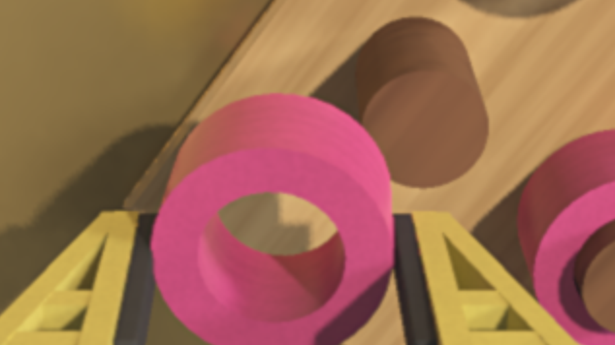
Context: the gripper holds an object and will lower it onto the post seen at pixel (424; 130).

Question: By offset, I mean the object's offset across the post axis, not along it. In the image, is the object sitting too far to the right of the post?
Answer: No
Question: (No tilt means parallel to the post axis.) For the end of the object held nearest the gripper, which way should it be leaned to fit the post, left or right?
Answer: right
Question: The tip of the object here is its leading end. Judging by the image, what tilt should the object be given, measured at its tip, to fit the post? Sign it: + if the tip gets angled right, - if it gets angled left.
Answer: -3°
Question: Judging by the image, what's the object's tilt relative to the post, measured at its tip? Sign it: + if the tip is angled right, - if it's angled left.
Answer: 3°
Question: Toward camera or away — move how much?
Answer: 4.9 mm toward the camera.
